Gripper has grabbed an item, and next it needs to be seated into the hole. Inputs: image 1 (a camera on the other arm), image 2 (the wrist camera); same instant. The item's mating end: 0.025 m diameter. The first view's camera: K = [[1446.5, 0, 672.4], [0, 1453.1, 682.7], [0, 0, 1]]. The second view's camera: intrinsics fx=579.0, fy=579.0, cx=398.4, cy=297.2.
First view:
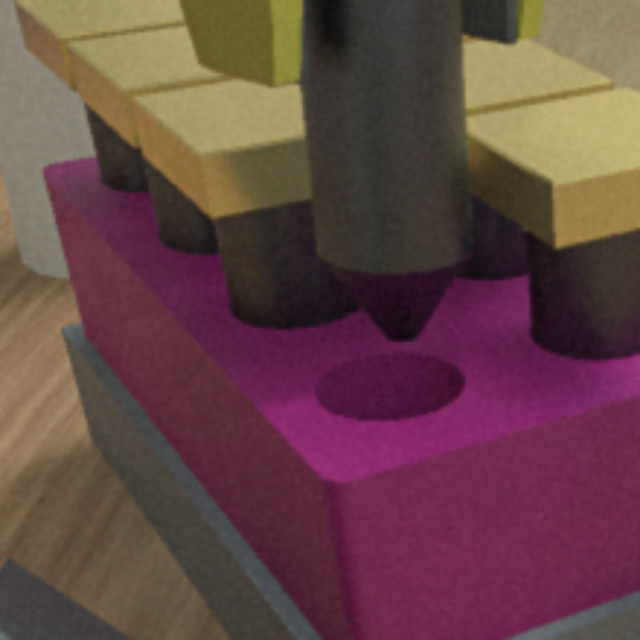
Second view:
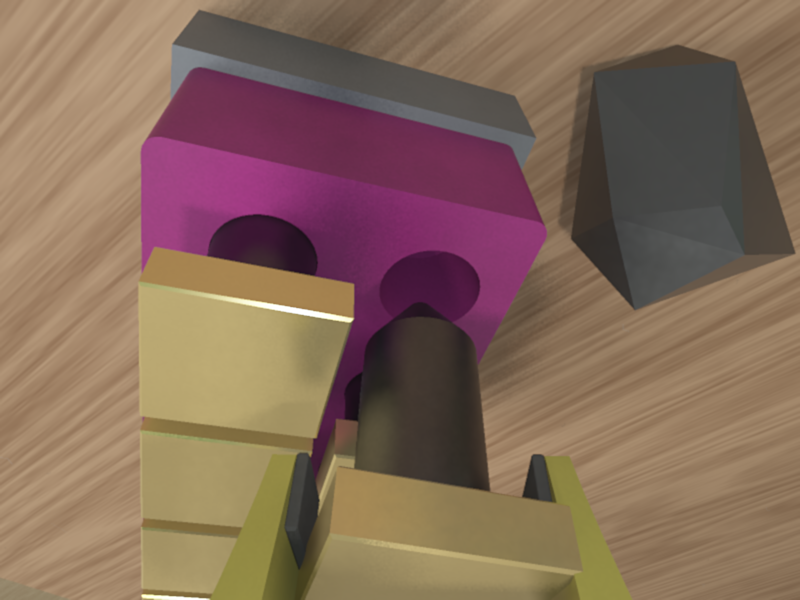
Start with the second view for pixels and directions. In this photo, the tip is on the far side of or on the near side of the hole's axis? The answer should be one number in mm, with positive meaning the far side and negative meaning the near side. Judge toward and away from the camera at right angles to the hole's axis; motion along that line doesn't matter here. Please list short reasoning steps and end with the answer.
The second view: tip at (420, 310), hole at (429, 291)
The first view: tip at (402, 336), hole at (390, 385)
Let g be the gap along the axis, d the offset away from the second view's camera, and s the offset to the right in the second view
s ≈ -2.9 mm
In the second view it looks 4.4 mm out along the axis: 0.65 g + 0.76 d + 0.01 s = 4.4
In the first view it looks 7.9 mm out along the axis: 0.9 g + 0.32 d - 0.31 s = 7.9
Solving: g = 8.2 mm, d = -1.2 mm
=> -1.2
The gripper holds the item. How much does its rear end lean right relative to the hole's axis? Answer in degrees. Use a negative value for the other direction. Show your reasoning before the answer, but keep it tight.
Tip at (420, 310)
50 mm back along its center line: (421, 504)
If it were straight, that would be at (440, 501)
The difference has a component of 19.9 px left
At about 5.65 px/mm, that's 19.9 / 5.65 = 3.5 mm
Its rear end leans asin(3.5 / 50) = 4° that way, so its tip points right
=> -4
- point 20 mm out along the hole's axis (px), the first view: (376, 273)
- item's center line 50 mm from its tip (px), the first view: (377, 13)
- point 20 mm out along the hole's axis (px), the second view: (437, 348)
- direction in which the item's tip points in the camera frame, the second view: [0.02, -0.67, 0.74]
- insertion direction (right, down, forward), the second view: [-0.04, -0.65, 0.76]
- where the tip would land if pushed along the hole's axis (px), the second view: (417, 288)
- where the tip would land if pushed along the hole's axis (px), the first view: (407, 381)
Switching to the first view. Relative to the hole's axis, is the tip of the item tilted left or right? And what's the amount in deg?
left, 2 degrees
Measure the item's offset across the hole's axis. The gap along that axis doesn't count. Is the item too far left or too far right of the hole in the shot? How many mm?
Right, 3.0 mm
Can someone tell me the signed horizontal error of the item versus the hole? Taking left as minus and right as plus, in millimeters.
+3.0 mm
